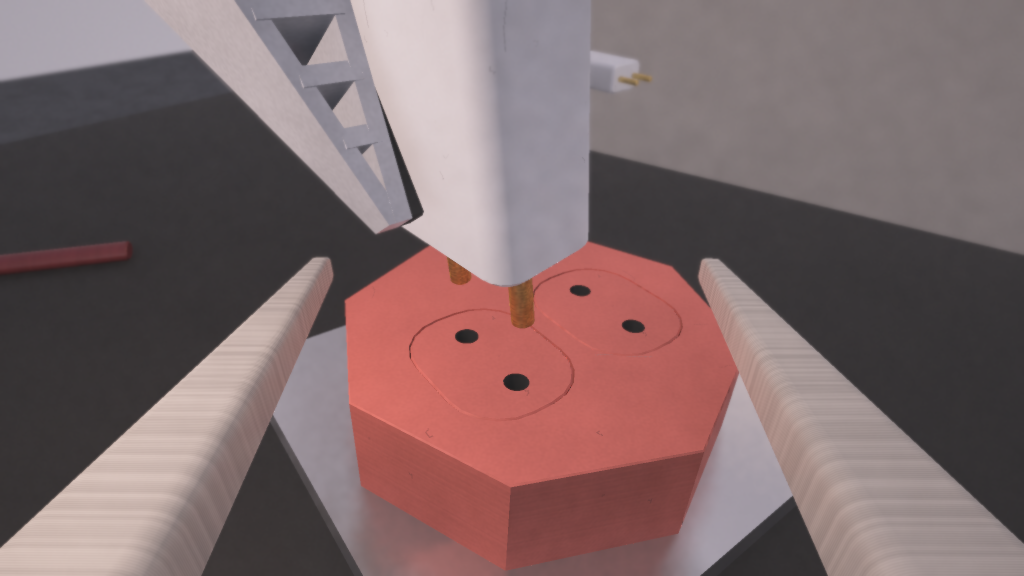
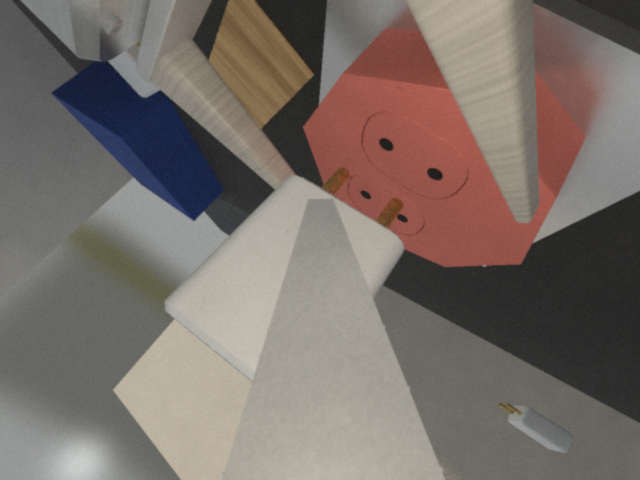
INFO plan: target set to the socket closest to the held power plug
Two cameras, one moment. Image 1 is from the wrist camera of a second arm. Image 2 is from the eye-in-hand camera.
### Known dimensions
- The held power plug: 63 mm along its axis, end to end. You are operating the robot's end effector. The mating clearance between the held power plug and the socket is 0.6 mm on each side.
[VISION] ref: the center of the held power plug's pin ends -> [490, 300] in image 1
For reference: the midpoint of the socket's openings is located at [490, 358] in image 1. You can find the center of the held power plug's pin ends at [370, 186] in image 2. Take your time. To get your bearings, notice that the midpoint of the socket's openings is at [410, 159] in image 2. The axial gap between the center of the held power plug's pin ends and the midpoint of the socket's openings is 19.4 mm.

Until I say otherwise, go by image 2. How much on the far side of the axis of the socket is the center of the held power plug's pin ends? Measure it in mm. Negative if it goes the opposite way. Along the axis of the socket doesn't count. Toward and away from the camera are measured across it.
-3.2
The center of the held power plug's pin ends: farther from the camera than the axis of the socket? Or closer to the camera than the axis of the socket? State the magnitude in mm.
3.2 mm closer
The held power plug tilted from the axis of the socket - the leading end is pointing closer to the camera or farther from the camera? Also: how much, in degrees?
8° farther
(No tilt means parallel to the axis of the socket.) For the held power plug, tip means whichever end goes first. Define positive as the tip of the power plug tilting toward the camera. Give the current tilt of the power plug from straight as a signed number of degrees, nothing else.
-8
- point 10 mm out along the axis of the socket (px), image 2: [395, 179]
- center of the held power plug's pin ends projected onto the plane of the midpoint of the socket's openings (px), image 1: [488, 375]
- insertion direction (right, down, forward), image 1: [-0.04, 0.84, 0.54]
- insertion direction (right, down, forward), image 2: [0.58, -0.75, 0.32]
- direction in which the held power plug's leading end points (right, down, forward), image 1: [0.07, 0.79, 0.61]
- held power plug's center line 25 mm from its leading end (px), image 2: [325, 243]
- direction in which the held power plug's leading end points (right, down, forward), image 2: [0.57, -0.70, 0.44]
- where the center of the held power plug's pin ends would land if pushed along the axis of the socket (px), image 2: [401, 145]
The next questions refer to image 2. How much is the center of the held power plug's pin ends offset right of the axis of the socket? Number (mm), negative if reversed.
-4.9
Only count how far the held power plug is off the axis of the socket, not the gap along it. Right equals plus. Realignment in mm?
4.9 mm
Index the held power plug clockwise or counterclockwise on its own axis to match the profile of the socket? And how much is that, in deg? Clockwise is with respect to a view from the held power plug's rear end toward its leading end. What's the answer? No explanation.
4° clockwise
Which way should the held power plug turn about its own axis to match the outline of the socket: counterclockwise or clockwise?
clockwise
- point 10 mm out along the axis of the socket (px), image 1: [491, 321]
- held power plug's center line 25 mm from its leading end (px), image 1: [477, 185]
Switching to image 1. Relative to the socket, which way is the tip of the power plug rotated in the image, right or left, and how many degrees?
Right, 6 degrees
